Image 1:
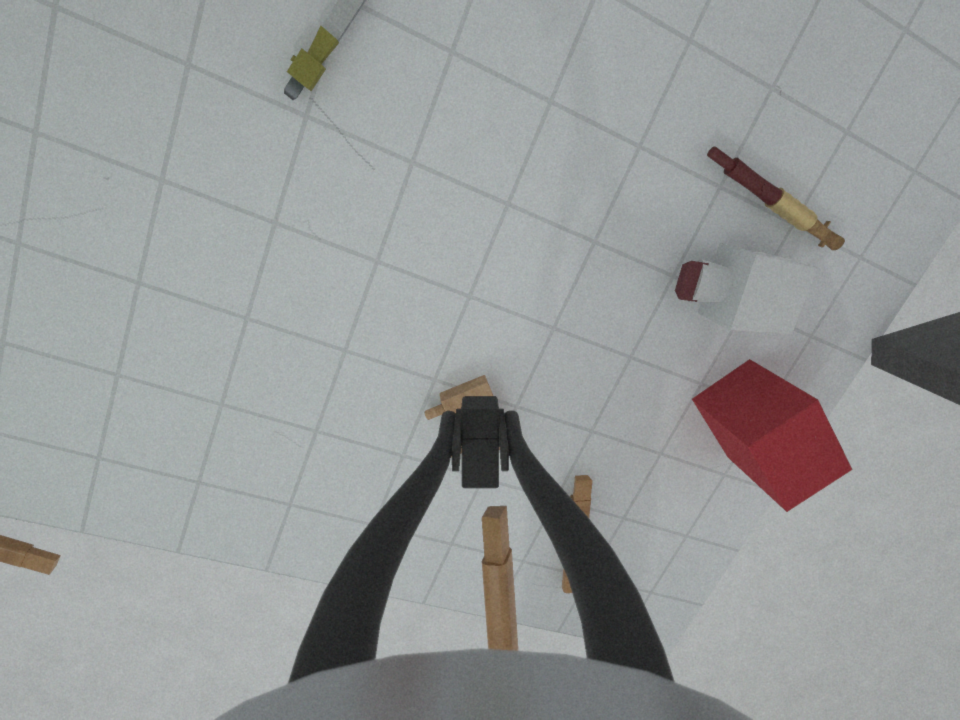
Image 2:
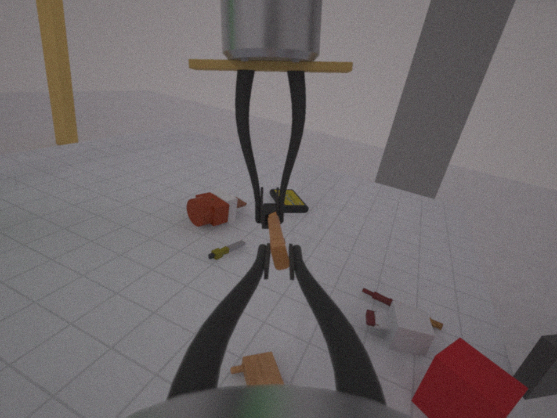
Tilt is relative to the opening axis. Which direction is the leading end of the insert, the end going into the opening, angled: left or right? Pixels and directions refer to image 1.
left
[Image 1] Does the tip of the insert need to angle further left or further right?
Further right
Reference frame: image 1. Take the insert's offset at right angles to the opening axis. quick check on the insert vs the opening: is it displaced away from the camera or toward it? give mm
toward the camera, 3.5 mm
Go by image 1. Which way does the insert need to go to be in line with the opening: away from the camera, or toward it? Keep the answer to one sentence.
It needs to go away from the camera.
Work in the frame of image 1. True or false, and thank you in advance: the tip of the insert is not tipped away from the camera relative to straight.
False
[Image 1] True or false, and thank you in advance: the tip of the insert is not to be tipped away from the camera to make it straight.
True
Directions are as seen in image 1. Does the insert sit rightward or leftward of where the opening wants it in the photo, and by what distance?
Rightward, 4.1 mm
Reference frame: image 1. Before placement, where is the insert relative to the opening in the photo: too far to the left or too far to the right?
It's too far to the right.
